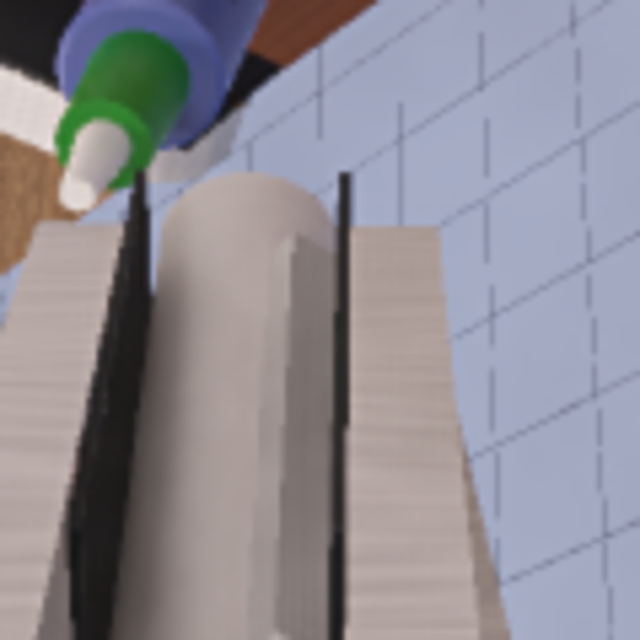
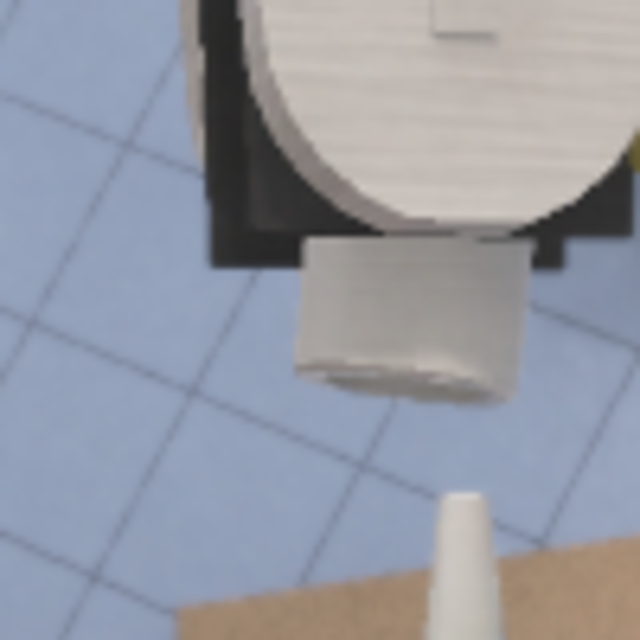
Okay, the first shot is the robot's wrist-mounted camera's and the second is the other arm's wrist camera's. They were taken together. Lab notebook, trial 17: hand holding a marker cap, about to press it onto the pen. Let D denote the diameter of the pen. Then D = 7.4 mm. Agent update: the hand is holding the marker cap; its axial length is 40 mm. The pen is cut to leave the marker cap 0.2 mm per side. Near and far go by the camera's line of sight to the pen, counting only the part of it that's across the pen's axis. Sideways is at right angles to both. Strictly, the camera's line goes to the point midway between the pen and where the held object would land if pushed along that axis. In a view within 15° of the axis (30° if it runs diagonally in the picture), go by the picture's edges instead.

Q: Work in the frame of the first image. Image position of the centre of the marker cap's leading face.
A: (249, 241)
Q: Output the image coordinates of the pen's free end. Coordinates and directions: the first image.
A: (77, 195)
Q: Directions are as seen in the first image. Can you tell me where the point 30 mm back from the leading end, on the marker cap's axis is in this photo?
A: (223, 604)
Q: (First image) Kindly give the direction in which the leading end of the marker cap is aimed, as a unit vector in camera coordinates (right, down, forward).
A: [0.00, -0.55, 0.84]
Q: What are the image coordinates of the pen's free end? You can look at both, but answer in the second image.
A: (463, 495)
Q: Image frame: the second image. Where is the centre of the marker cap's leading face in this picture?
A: (405, 388)
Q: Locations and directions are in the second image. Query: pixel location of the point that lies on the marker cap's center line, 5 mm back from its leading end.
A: (415, 284)
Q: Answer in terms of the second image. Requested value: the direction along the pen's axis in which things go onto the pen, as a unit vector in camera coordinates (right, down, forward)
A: [-0.01, 0.97, 0.22]
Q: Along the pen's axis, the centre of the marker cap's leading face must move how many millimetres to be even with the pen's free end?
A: 4.2 mm
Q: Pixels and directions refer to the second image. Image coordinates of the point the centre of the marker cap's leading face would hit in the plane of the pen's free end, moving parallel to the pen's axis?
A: (406, 475)
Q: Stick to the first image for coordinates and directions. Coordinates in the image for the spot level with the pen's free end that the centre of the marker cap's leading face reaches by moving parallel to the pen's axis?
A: (261, 209)
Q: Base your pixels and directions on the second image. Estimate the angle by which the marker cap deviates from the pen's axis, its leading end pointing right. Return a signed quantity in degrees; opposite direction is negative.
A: -6.6
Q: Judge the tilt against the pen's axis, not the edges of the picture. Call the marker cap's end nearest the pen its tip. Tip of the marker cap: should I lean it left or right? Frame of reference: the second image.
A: Right.
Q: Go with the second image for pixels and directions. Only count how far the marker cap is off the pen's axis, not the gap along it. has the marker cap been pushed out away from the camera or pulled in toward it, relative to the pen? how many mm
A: pushed out away from the camera, 11.5 mm
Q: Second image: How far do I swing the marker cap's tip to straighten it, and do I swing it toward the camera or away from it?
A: 9.3°, away from the camera
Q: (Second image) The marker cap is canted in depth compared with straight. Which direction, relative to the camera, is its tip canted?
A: Toward the camera
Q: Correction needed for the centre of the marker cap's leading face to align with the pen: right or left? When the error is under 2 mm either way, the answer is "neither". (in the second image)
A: right
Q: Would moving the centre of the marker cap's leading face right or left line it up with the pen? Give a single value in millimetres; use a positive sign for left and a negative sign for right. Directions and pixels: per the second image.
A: -2.7
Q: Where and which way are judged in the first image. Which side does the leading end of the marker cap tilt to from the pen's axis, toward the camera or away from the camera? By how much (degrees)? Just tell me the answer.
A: toward, 5.1 degrees
